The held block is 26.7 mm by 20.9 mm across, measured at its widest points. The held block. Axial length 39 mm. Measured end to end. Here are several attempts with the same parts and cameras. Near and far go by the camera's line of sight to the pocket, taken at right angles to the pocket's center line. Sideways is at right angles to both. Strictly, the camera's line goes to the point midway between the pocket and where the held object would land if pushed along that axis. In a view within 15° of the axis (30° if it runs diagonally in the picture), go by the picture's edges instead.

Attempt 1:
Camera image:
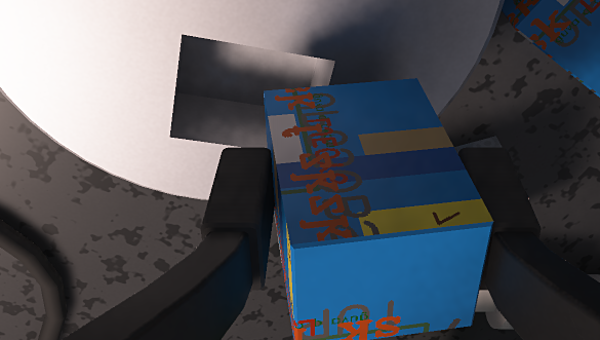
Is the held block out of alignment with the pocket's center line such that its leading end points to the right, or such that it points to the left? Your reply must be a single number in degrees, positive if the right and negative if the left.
-4

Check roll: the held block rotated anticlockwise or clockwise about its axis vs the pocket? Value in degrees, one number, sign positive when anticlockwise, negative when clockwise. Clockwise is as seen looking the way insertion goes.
14

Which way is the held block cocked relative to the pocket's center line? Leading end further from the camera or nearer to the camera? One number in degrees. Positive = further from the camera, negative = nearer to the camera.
-1

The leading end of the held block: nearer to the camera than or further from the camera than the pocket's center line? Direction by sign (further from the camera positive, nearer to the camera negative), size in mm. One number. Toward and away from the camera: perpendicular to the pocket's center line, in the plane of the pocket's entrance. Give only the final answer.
4.2

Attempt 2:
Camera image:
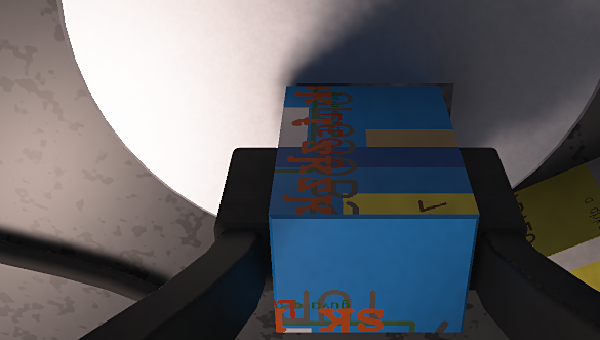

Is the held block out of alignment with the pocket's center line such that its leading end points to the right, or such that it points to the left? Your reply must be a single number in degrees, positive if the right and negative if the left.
0

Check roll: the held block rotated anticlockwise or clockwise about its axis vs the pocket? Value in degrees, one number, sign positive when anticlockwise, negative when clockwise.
0

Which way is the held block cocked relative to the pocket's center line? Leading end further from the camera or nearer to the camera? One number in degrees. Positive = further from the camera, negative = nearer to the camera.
0

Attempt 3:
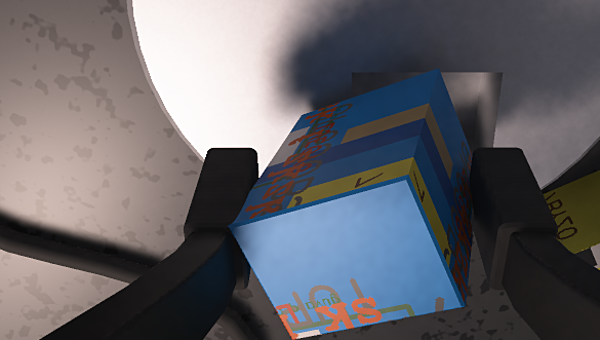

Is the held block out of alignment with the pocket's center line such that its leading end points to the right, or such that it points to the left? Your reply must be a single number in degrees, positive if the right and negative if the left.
13

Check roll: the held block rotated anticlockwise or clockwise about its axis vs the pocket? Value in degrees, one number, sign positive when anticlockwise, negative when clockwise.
25

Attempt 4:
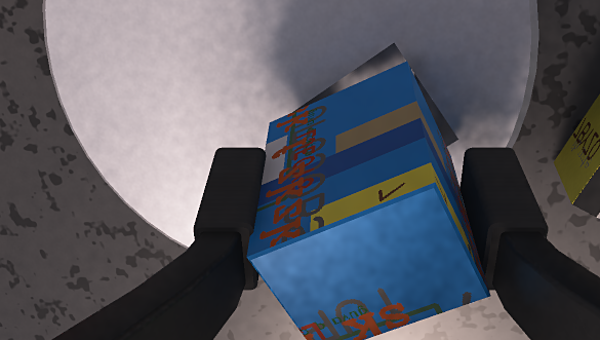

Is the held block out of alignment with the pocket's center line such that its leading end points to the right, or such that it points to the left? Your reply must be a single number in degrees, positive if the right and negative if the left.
-13

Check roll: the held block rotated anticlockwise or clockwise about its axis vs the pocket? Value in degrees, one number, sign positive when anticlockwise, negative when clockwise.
-10

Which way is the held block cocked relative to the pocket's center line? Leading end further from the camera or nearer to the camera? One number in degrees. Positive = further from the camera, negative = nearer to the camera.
-8

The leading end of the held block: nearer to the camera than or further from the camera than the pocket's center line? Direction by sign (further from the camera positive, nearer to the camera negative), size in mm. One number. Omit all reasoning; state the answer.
0.1

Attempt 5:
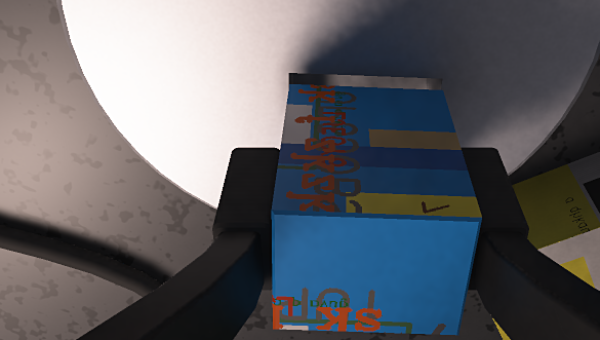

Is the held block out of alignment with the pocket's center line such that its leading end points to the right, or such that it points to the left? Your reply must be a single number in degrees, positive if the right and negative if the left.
0

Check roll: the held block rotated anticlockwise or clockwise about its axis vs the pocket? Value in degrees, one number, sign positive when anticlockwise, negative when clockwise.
0

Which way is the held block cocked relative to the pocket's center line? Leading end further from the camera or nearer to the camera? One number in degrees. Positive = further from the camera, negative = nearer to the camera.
0

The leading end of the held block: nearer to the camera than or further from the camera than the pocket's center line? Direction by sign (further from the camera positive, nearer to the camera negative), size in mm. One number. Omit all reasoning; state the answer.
0.3

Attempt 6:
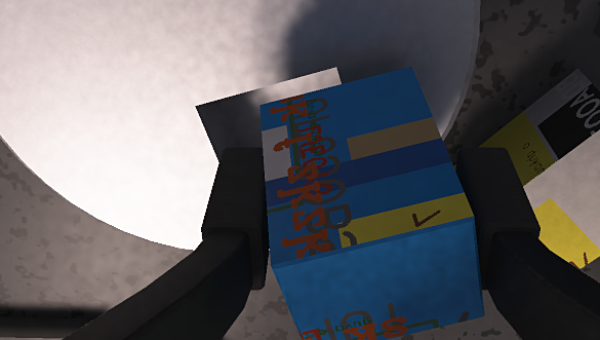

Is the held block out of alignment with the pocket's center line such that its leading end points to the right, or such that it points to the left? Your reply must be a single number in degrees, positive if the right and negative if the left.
-7

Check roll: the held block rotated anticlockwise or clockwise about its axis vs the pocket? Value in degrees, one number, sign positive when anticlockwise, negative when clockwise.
-3

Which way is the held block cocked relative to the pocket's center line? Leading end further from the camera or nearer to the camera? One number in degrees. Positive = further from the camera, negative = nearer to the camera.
-9

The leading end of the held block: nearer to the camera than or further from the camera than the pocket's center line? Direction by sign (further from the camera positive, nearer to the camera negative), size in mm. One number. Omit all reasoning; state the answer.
-4.3

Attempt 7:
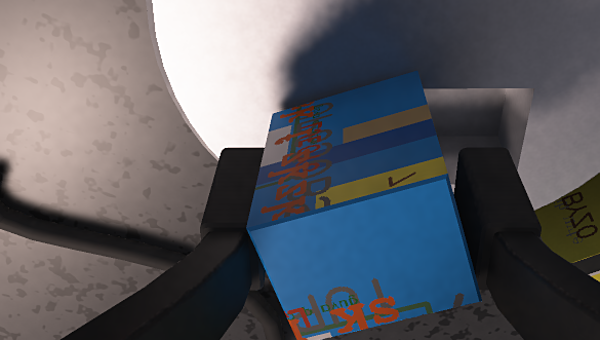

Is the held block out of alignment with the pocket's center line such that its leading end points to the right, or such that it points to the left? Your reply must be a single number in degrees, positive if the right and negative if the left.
-1

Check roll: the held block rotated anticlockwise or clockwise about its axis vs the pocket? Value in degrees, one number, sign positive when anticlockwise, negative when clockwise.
18

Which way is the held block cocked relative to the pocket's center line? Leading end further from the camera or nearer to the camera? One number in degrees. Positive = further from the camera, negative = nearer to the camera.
9

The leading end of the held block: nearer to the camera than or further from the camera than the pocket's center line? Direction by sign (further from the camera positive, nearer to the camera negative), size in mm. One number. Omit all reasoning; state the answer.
-3.9

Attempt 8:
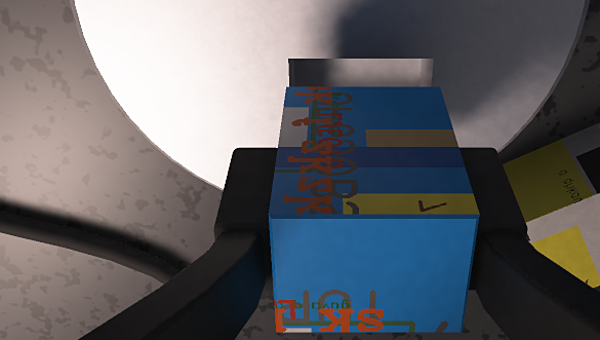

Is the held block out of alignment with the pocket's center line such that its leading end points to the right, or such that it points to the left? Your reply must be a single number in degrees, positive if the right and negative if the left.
0

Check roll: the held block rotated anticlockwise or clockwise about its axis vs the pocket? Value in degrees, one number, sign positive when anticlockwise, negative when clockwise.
0

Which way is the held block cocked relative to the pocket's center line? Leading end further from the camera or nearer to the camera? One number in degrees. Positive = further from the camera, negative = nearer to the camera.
0

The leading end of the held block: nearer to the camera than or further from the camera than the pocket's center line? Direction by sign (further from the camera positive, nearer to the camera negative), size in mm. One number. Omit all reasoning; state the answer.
0.0
